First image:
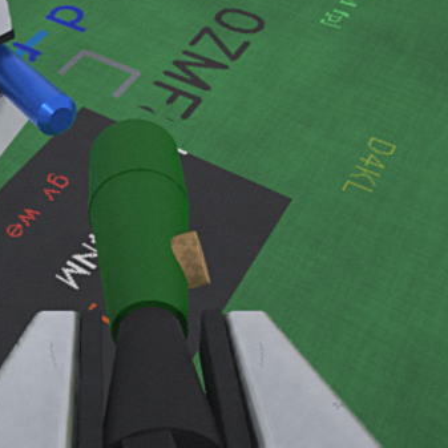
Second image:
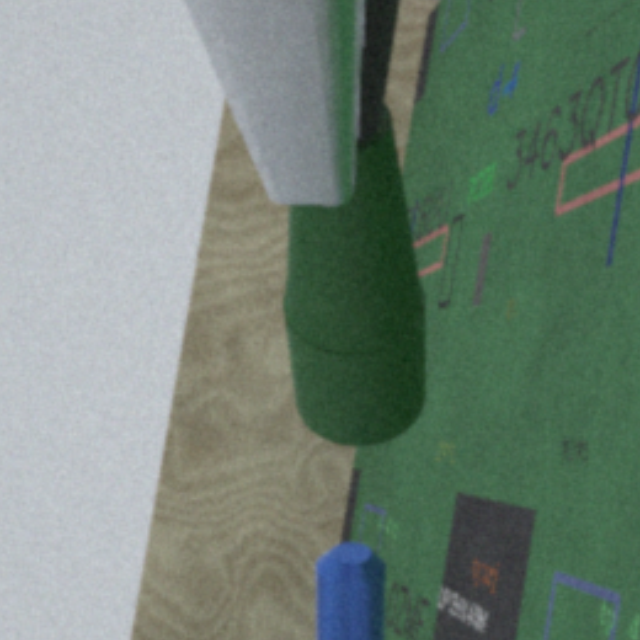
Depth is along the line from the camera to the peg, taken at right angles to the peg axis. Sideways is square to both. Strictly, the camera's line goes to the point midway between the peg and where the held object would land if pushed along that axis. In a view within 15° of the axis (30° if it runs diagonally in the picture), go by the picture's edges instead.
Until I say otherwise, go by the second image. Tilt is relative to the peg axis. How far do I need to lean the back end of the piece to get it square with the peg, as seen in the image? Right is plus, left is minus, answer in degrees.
3°
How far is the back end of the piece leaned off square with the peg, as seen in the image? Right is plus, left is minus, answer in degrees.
-3°
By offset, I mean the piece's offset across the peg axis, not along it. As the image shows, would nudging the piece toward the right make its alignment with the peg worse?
Yes
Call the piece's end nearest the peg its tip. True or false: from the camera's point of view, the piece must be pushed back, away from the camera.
False
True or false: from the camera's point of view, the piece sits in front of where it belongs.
False
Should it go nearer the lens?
Yes
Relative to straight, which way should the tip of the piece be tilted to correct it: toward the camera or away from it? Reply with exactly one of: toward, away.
toward
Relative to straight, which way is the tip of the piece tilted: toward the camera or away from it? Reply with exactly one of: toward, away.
away
